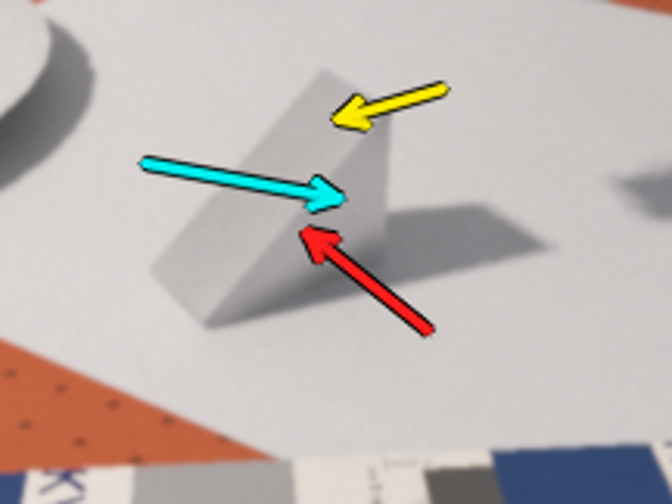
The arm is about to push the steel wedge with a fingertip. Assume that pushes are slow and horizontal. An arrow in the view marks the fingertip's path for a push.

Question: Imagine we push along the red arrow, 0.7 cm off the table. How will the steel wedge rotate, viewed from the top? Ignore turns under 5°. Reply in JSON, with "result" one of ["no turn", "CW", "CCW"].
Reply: {"result": "CCW"}
